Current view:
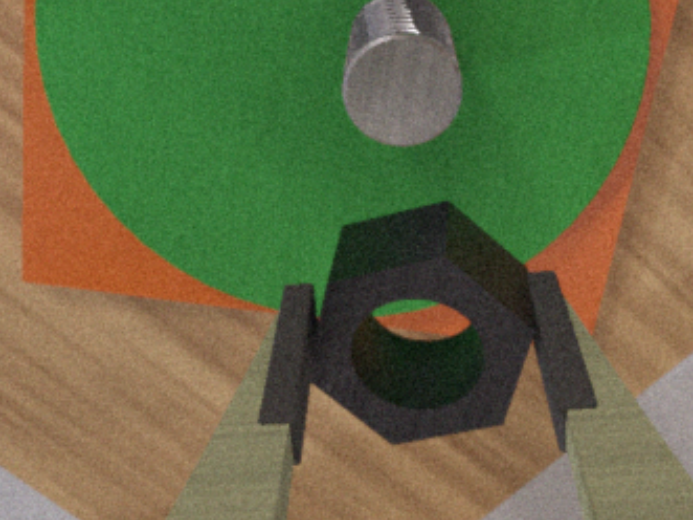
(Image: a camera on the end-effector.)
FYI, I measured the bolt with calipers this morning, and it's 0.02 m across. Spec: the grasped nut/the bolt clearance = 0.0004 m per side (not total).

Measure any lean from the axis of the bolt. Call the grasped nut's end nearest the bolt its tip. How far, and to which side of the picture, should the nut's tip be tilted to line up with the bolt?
5° to the left

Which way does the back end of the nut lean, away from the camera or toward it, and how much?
Away from the camera, 3 degrees.

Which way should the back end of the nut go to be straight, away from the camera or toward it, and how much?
Toward the camera, 3 degrees.

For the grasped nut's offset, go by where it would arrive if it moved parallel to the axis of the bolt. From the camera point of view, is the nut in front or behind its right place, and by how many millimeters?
Behind, 35.5 mm

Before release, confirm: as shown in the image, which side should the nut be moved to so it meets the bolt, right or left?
Left

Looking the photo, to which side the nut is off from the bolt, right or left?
Right

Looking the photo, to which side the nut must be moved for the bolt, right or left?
Left
